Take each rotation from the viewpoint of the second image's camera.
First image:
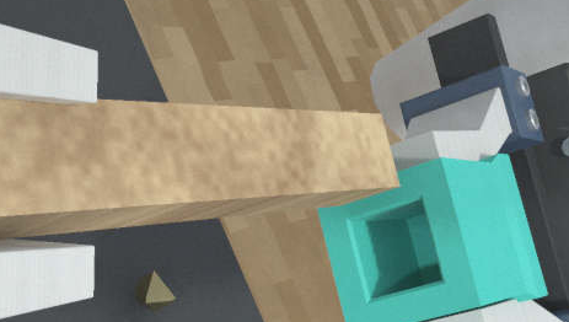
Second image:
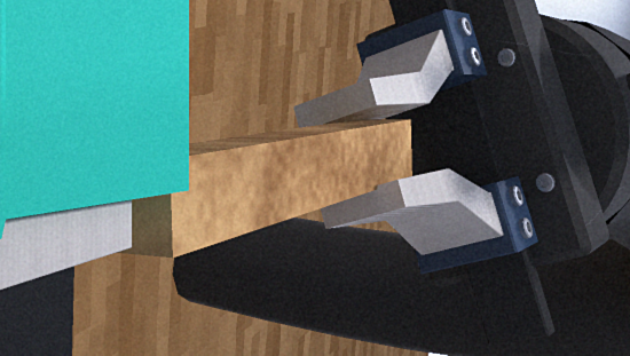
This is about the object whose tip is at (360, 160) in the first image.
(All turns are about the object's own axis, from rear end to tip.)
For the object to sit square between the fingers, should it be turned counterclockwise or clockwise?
counterclockwise

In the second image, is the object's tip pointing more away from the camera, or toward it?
toward

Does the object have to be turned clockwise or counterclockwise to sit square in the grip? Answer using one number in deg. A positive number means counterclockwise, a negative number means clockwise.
17
